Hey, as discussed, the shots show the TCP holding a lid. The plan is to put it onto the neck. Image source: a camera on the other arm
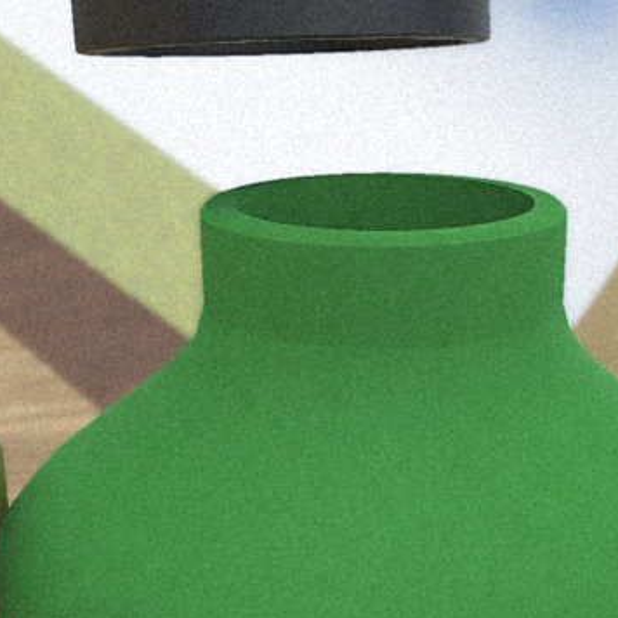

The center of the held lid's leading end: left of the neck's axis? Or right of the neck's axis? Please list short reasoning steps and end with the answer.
Leading end at [284, 49], neck at [383, 200]
Gap along the axis ≈ 12.4 mm
Pushed straight on, it lands at [288, 178]
Its miss has a component of 95.1 px left
Scale that way ≈ 10.42 px/mm
Offset = 95.1 / 10.42 = 9.1 mm
Answer: Left
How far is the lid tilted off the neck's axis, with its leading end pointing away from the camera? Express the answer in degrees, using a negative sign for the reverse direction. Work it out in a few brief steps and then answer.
If it were straight, the lid would be seen about 86° from end-on
It's seen about 92° from end-on
Its tail end leans 92 - 86 = 6° away from the camera, so its leading end points towards the camera
Answer: -6
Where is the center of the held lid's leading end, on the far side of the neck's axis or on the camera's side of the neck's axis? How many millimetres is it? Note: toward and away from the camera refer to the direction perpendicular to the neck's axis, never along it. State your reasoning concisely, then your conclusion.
Leading end at [284, 49], neck at [383, 200]
Gap along the axis ≈ 12.4 mm
Pushed straight on, it lands at [288, 178]
Its miss has a component of 21.9 px away from the camera
Scale that way ≈ 1.82 px/mm
Offset = 21.9 / 1.82 = 12.0 mm
Answer: Far side, 12.0 mm
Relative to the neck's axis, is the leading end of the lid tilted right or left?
Right
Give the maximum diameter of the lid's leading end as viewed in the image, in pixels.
415 px
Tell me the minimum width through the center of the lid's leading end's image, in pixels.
18 px
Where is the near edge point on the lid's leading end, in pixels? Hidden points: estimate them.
[275, 39]
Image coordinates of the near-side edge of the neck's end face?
[390, 236]
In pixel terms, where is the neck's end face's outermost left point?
[206, 201]
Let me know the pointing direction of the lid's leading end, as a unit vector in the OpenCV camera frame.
[0.03, 0.97, 0.26]
